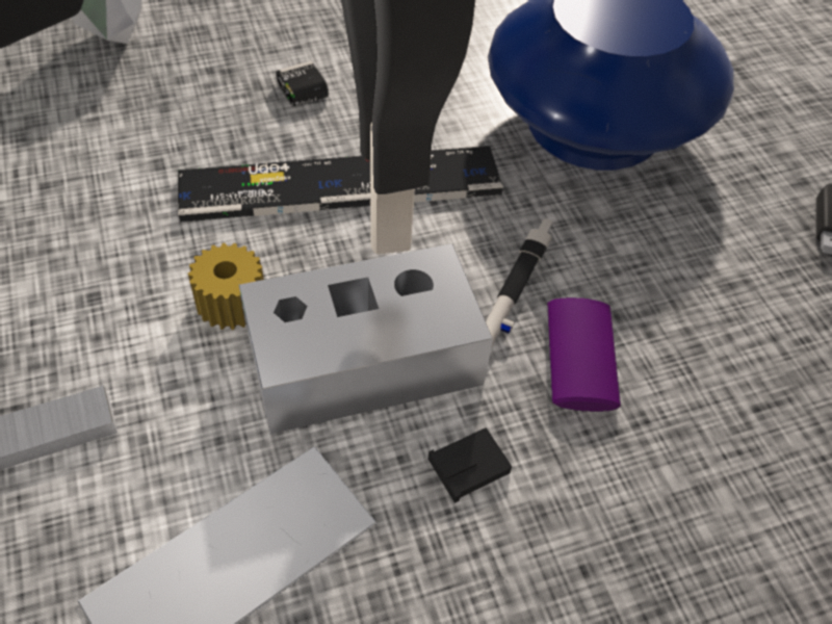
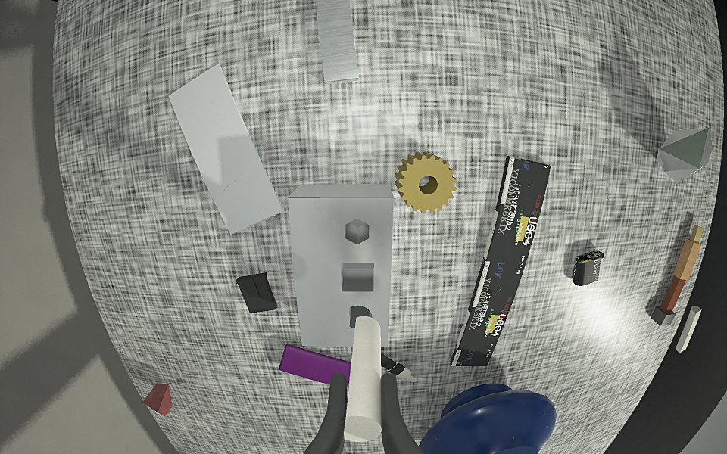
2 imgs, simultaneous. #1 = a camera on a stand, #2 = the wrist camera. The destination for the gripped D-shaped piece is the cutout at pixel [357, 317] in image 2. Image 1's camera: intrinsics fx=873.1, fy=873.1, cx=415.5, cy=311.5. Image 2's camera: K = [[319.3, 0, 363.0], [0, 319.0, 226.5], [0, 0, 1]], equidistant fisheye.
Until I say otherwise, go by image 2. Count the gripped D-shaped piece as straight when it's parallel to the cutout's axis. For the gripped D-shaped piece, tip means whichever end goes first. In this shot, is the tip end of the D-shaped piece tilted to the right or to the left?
It's tilted to the right.
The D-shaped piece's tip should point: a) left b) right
a
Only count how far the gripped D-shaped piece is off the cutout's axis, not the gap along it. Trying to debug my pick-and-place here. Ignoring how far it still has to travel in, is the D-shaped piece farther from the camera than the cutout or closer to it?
Closer
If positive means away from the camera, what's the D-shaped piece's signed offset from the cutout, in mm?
-8 mm
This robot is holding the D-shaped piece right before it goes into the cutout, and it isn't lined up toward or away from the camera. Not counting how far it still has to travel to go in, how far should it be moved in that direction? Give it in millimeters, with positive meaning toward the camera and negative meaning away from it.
-8 mm
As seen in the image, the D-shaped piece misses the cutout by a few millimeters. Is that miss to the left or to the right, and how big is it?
To the right, 3 mm
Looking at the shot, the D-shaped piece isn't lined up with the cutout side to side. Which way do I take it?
Left
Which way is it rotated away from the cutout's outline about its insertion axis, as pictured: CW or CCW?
CW
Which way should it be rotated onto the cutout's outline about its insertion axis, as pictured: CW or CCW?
CCW
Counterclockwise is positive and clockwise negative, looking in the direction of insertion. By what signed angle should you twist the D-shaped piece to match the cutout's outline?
+6°
